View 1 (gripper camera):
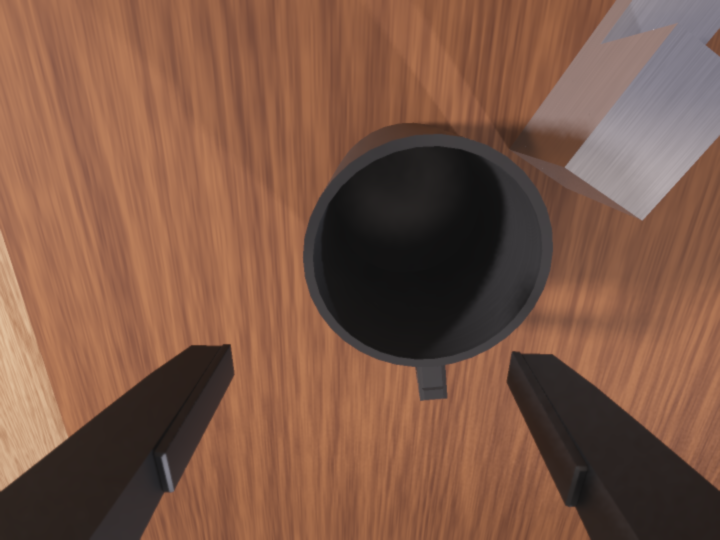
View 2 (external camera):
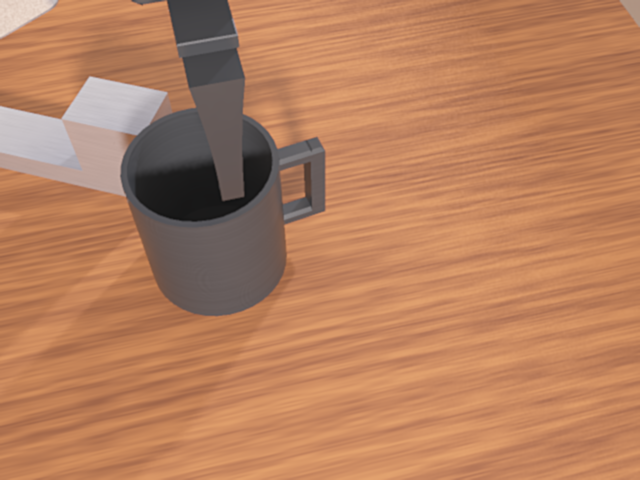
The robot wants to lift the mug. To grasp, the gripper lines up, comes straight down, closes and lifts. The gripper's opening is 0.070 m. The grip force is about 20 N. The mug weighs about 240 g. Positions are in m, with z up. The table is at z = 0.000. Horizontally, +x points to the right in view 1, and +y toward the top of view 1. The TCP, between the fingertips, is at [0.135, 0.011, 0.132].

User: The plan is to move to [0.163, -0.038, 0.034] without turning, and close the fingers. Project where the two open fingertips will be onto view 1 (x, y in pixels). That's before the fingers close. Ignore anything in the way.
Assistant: [356, 329] and [490, 333]

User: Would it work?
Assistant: Yes.

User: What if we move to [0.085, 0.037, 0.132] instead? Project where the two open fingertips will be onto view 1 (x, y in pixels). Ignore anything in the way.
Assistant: [9, 260] and [304, 265]
